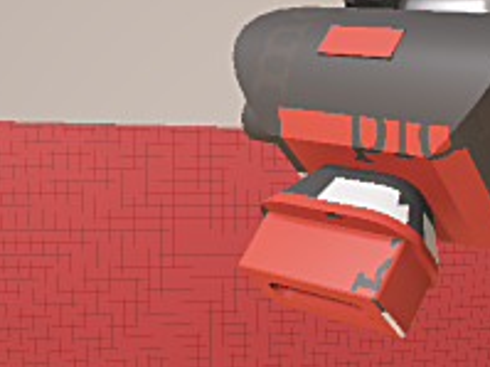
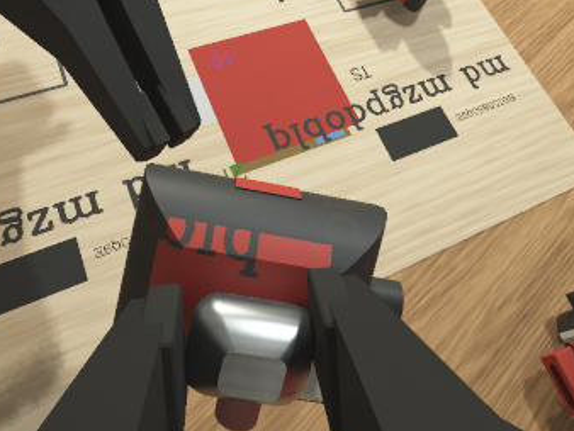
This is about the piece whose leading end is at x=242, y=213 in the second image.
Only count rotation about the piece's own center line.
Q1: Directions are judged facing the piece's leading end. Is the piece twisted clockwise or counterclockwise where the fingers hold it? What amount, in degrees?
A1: 16° counterclockwise
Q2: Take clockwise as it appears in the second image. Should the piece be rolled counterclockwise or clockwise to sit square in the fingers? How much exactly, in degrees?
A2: 16° counterclockwise
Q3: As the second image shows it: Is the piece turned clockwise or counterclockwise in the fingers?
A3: clockwise
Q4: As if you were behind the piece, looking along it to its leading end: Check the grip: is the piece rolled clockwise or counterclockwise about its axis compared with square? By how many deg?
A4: 16° clockwise
